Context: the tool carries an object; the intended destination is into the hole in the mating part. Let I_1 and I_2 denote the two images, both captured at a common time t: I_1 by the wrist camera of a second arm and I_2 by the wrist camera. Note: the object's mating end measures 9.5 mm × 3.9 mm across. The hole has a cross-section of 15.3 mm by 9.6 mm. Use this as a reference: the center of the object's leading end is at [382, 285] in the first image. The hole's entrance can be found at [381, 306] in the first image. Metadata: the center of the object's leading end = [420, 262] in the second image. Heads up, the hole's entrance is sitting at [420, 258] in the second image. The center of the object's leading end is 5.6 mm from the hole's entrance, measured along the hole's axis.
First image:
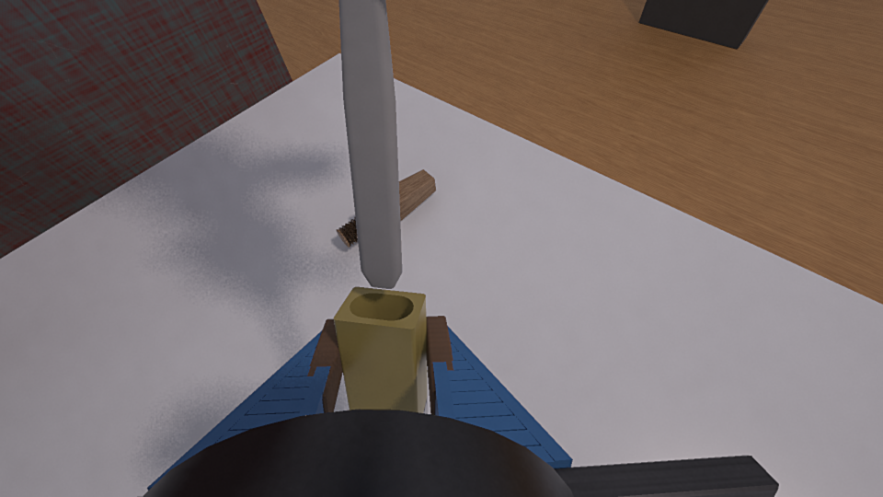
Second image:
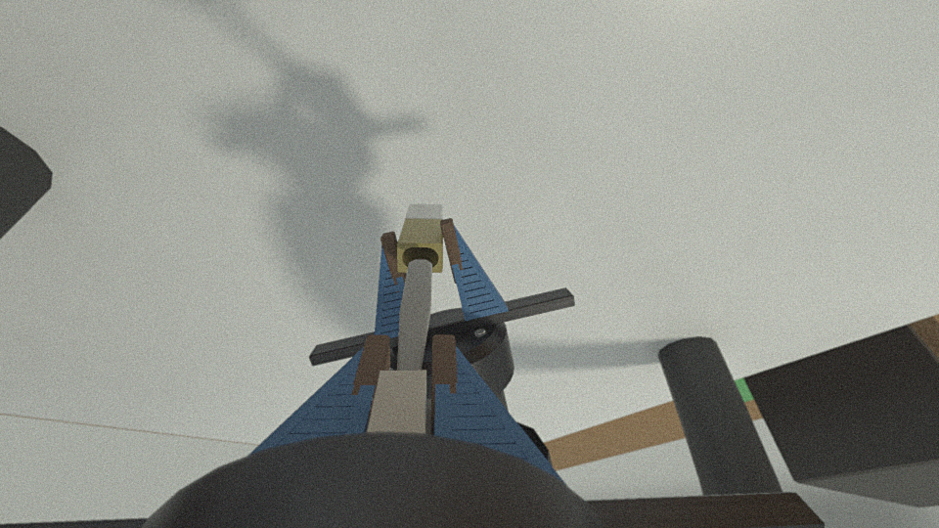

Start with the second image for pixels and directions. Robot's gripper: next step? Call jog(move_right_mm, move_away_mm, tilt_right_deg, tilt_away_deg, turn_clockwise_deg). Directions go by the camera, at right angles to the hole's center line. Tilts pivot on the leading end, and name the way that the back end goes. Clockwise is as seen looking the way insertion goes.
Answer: jog(-0.4, 0.6, 0, 0, 0)
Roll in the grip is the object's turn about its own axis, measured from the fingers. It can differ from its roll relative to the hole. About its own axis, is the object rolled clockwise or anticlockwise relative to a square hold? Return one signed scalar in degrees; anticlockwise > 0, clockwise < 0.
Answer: 0
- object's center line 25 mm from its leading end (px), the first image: [375, 180]
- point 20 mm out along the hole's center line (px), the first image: [375, 230]
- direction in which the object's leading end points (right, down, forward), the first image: [-0.02, 0.88, 0.48]
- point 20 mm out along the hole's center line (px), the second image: [417, 278]
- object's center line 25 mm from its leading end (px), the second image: [417, 289]
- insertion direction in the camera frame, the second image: [-0.07, -0.39, 0.92]
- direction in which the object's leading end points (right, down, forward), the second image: [-0.08, -0.38, 0.92]
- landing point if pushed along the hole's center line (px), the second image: [421, 256]
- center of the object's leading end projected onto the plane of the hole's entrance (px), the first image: [384, 304]
